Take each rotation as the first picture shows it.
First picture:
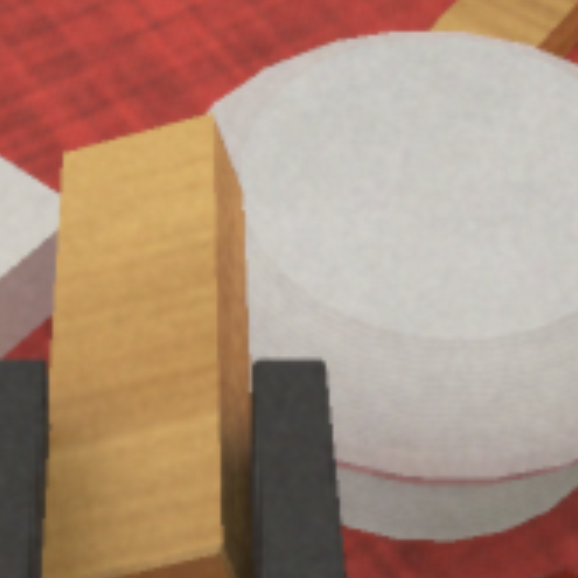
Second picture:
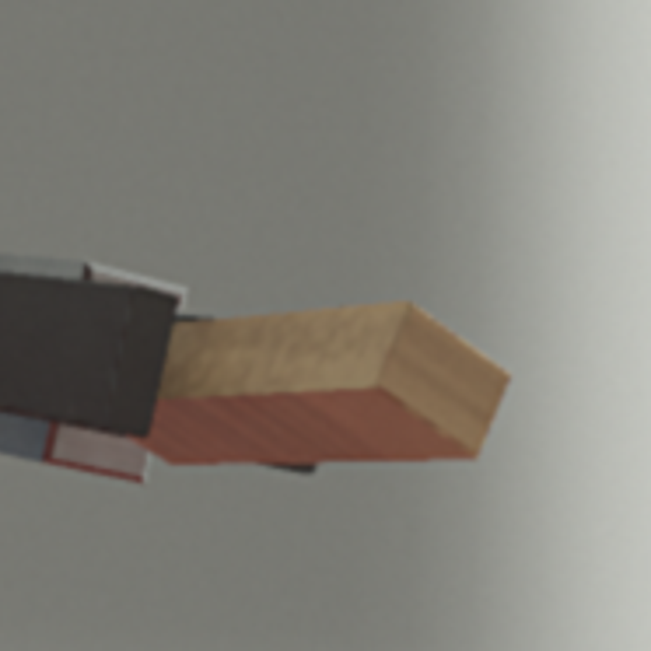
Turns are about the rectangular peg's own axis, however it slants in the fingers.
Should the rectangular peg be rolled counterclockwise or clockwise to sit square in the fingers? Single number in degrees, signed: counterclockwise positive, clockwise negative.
-18
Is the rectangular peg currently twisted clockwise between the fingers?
no
